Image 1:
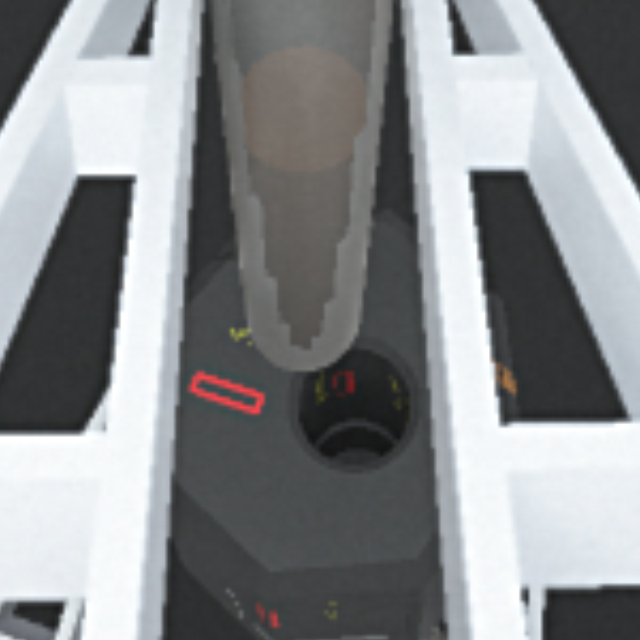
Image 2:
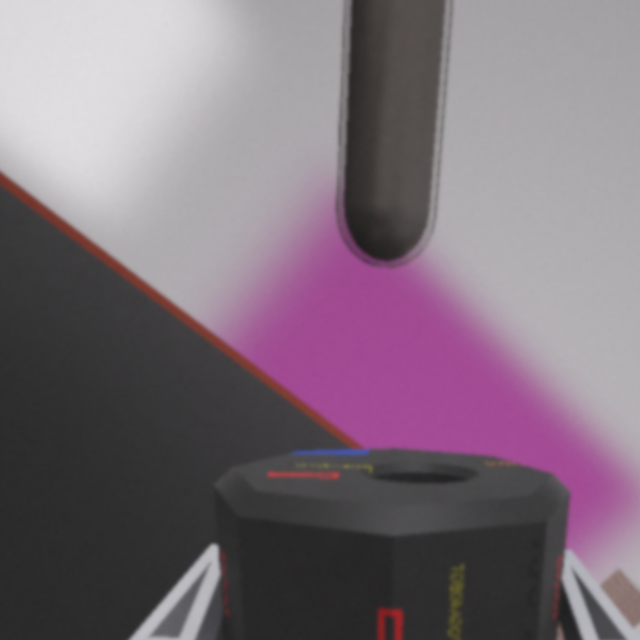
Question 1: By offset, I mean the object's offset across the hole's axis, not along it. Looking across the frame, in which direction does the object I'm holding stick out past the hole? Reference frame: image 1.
To the left.
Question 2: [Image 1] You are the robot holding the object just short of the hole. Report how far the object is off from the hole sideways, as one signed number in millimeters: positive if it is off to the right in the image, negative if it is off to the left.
-5.1 mm
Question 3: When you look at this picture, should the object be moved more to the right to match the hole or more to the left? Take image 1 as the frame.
right
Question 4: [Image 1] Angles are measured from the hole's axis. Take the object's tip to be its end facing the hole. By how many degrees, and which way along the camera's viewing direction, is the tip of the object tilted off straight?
3° away from the camera
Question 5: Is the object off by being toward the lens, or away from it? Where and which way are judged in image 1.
Away from the lens, 1.3 mm.
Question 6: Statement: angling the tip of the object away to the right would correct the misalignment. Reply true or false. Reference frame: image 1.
true
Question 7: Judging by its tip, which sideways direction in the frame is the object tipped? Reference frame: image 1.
Left
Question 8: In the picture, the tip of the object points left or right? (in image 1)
left
